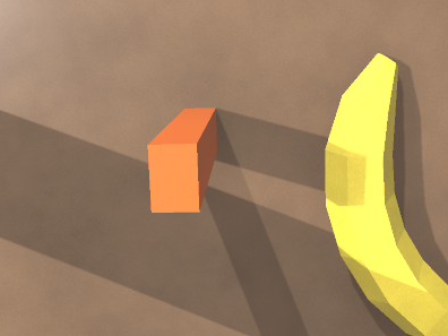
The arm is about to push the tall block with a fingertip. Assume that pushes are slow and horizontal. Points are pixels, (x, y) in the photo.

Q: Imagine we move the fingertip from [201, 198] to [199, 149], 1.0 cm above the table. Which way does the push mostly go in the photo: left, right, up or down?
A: up

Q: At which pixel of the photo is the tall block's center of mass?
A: [190, 149]

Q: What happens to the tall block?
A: It slides along with almost no turn.
